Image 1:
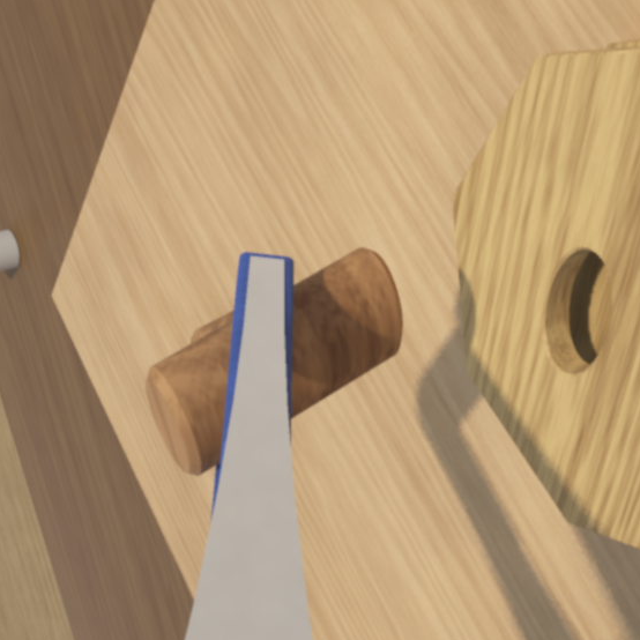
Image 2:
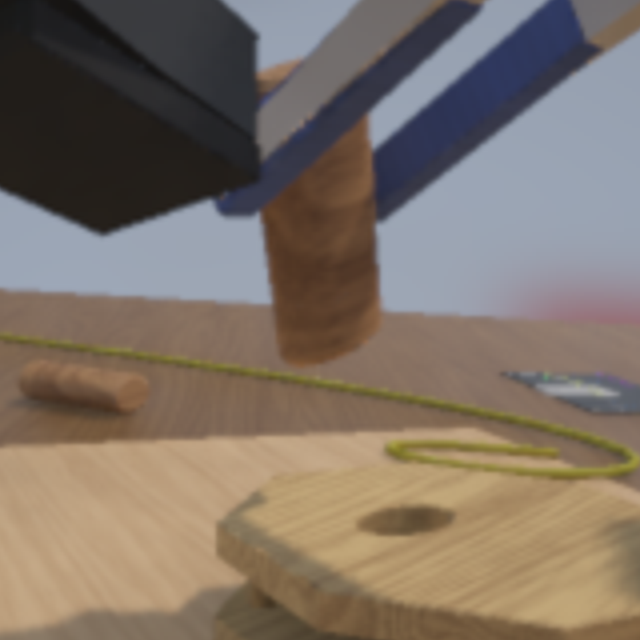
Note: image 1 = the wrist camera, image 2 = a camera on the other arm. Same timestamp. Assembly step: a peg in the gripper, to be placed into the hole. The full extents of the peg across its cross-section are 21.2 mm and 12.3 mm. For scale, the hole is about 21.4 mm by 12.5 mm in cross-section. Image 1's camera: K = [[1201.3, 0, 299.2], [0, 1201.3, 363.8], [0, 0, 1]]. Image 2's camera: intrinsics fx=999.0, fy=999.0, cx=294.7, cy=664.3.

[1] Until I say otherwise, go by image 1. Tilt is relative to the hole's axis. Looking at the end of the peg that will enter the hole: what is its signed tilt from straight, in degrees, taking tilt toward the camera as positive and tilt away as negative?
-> 11°

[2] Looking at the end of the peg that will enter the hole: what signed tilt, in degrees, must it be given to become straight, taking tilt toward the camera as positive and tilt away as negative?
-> -11°

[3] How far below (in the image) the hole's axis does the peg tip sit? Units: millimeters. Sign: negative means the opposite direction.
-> -11

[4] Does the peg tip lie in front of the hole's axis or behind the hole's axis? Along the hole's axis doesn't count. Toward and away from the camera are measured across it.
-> Behind

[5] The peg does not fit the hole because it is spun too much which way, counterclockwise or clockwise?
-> clockwise

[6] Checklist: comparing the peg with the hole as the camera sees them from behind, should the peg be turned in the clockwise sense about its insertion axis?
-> No
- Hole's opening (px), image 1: (575, 313)
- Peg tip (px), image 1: (382, 299)
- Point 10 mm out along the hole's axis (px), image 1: (527, 329)
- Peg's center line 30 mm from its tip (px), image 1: (216, 398)
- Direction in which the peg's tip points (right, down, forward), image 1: [0.81, -0.49, 0.32]
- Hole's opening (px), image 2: (405, 518)
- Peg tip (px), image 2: (332, 343)
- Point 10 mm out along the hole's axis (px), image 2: (412, 456)
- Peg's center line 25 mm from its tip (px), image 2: (315, 171)
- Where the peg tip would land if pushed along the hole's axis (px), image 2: (321, 496)
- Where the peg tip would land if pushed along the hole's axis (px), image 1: (502, 265)

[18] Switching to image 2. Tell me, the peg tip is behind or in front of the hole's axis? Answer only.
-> Behind

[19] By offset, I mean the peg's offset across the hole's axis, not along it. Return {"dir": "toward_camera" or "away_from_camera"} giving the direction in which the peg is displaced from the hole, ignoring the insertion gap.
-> {"dir": "away_from_camera"}
